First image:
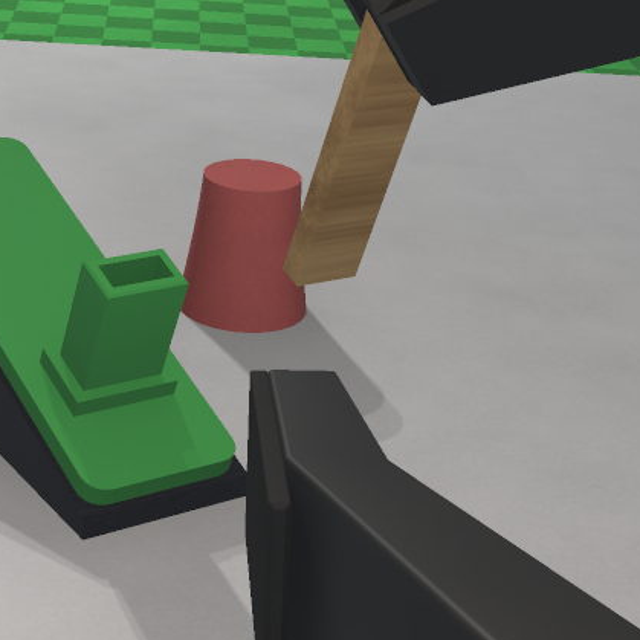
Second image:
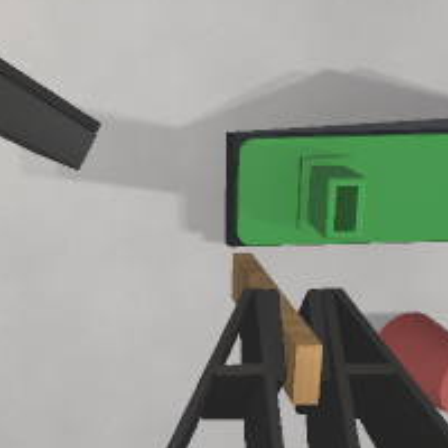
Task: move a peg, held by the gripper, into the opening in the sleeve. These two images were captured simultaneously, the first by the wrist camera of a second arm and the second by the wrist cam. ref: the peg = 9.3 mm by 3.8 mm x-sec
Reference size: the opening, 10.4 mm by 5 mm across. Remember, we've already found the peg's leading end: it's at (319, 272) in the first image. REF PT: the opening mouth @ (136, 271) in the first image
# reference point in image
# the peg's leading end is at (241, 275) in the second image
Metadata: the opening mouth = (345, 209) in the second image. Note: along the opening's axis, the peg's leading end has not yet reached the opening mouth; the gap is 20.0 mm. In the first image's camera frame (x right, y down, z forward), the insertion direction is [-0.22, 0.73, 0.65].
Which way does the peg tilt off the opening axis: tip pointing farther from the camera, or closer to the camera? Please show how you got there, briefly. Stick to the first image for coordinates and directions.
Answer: If it were straight, the peg would be seen about 54° from end-on
It's seen about 55° from end-on
Its back end leans 55 - 54 = 1° farther from the camera, so its tip points closer to the camera
Answer: closer

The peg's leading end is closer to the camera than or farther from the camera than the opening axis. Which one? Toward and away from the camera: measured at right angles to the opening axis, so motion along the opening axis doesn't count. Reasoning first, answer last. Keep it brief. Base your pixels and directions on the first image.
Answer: The first image: tip at (319, 272), opening at (136, 271)
The second image: tip at (241, 275), opening at (345, 209)
Let g be the gap along the axis, d the offset away from the first image's camera, and s the offset to the right in the first image
s ≈ 24.2 mm
In the first image it looks 6.2 mm out along the axis: 0.78 g + 0.62 d - 0.04 s = 6.2
In the second image it looks -8.4 mm out along the axis: 0.32 g + 0.94 d - 0.08 s = -8.4
Solving: g = 20.1 mm, d = -13.7 mm
Answer: closer

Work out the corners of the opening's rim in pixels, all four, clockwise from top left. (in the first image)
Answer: (97, 265), (159, 255), (174, 276), (113, 287)

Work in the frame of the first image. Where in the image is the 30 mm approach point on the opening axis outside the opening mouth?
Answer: (182, 102)

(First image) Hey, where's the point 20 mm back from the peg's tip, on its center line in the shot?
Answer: (362, 146)

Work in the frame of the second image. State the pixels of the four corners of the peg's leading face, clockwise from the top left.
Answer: (233, 253), (251, 253), (249, 296), (231, 296)

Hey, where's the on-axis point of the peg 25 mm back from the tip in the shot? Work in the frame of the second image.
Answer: (266, 312)

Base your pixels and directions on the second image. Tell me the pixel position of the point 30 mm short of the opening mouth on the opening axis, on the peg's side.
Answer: (386, 239)

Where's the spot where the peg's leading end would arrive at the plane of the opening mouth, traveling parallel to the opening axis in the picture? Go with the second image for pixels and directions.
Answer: (228, 251)

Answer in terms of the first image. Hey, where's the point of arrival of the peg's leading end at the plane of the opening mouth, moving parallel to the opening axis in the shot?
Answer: (278, 380)
